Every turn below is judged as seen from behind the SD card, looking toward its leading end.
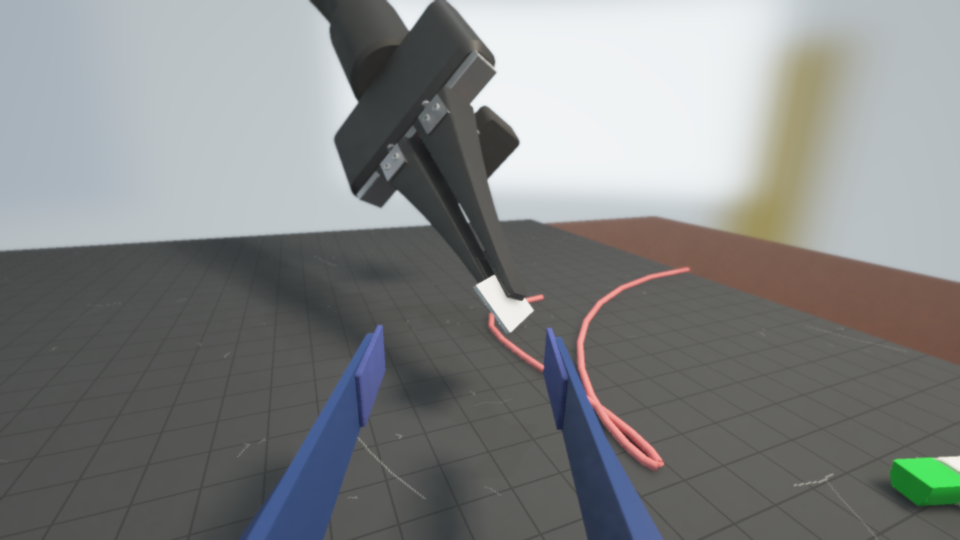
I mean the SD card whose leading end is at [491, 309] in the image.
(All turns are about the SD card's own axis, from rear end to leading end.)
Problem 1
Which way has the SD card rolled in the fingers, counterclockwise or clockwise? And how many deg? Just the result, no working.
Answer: 5 degrees counterclockwise
